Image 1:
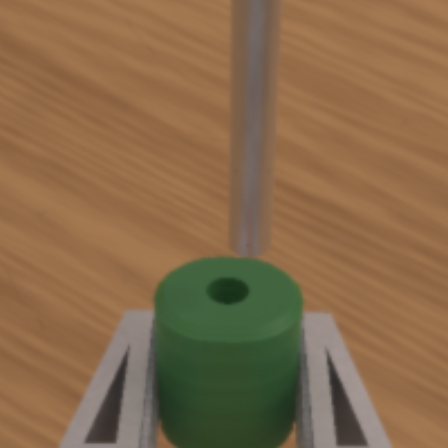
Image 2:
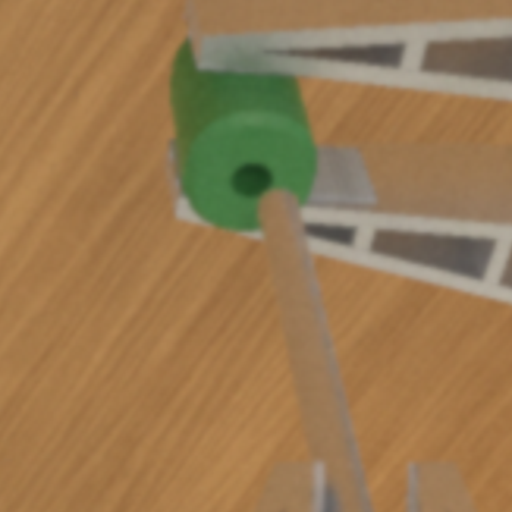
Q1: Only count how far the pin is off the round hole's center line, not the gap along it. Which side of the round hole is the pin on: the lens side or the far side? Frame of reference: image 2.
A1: the lens side
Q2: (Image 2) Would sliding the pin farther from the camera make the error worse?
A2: No
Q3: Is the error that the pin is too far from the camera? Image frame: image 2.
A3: No
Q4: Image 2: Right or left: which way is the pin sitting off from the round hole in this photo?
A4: right
